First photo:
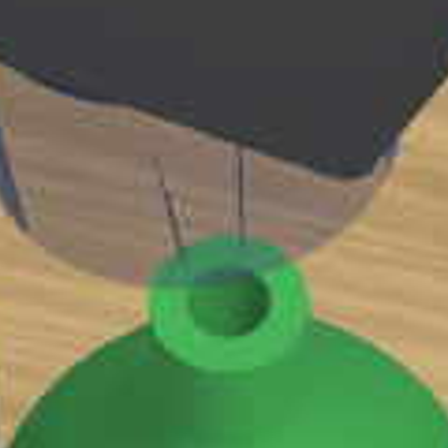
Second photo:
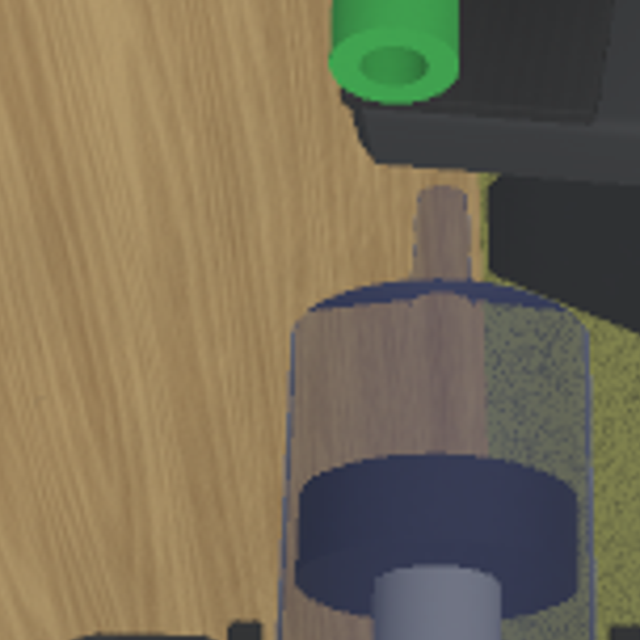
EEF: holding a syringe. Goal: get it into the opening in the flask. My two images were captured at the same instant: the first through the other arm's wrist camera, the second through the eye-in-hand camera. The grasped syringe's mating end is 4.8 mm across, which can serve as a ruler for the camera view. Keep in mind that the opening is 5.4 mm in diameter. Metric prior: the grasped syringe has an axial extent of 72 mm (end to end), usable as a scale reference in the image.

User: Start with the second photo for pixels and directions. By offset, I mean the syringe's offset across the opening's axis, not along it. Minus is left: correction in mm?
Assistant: -4 mm
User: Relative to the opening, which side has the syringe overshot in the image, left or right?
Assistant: Right
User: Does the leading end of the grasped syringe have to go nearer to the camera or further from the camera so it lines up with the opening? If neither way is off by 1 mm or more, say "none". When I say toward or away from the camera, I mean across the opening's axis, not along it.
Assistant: none
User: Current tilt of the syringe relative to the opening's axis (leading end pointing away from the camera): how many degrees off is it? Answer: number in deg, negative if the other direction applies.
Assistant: -3
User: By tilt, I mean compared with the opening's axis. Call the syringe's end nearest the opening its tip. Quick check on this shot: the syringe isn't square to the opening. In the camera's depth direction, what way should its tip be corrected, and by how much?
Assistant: Away from the camera, 3°
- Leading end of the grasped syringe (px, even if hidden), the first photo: (211, 245)
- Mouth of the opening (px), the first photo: (228, 301)
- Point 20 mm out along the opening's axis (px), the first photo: (221, 104)
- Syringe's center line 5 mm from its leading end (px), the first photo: (203, 193)
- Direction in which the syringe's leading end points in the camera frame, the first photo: [0.07, 0.67, 0.74]
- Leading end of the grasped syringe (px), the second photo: (442, 197)
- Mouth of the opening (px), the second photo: (394, 66)
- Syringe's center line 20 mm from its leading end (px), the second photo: (439, 443)
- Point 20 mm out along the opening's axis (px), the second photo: (388, 288)
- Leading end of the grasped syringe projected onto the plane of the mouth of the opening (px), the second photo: (443, 69)
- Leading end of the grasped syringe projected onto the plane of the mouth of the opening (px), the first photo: (216, 354)
